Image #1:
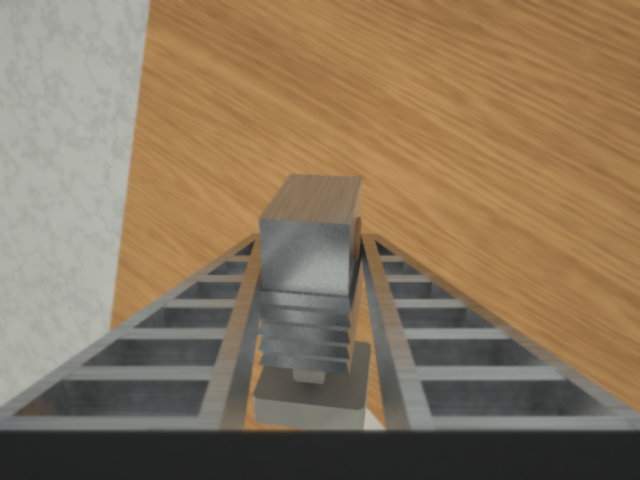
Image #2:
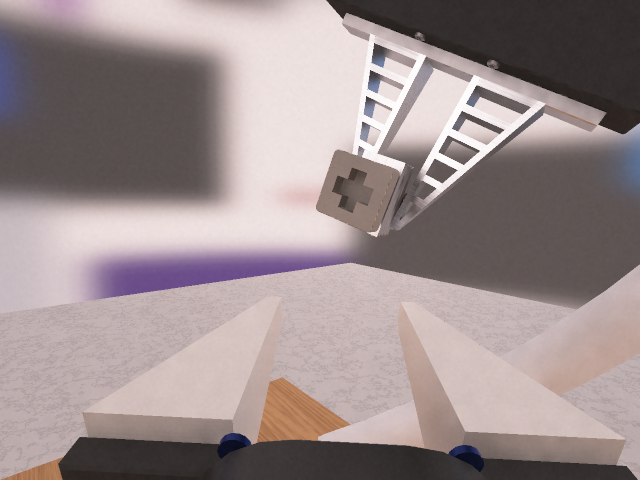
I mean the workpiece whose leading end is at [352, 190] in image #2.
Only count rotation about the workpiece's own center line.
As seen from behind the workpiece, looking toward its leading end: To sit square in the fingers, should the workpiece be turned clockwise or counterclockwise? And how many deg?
counterclockwise, 9 deg
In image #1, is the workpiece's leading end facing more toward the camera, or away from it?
away
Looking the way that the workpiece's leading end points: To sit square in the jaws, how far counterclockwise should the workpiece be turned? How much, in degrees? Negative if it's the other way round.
9
